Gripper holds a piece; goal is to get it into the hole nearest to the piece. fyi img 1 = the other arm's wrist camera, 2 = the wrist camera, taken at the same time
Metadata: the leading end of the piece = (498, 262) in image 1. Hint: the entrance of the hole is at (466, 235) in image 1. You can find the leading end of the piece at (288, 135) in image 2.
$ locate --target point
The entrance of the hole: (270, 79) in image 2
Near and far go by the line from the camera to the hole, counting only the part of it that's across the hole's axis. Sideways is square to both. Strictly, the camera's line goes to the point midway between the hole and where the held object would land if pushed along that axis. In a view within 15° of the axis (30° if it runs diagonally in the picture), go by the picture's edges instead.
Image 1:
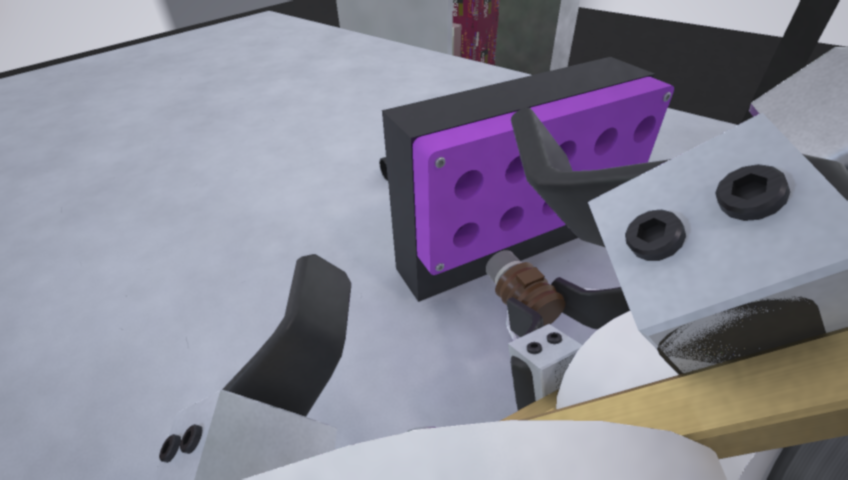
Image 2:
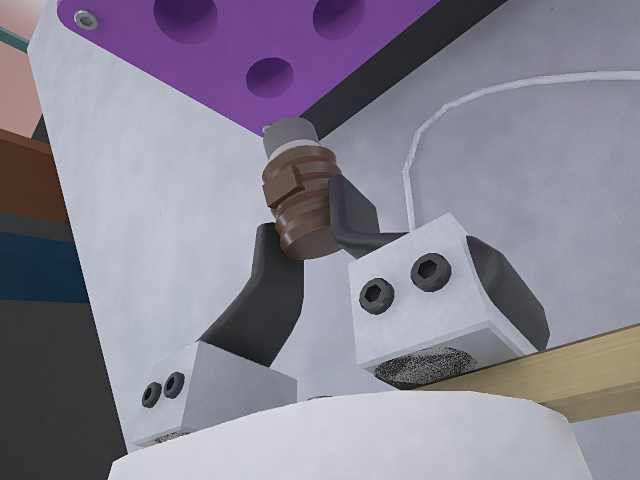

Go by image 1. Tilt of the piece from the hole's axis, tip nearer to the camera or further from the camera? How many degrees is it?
2° nearer
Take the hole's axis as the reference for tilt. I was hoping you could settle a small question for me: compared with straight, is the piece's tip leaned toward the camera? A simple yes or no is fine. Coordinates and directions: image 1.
Yes
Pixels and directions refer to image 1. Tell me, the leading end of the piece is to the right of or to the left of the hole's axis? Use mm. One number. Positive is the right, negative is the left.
+2.6
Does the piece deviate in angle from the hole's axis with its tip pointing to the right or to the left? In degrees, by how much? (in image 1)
1° right
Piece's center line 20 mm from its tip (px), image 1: (524, 291)
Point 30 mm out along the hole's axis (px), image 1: (499, 271)
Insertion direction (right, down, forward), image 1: [-0.45, -0.57, 0.68]
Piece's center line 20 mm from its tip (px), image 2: (306, 192)
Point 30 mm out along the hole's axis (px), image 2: (290, 150)
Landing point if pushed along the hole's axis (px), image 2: (270, 72)
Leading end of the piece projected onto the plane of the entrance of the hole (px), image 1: (469, 231)
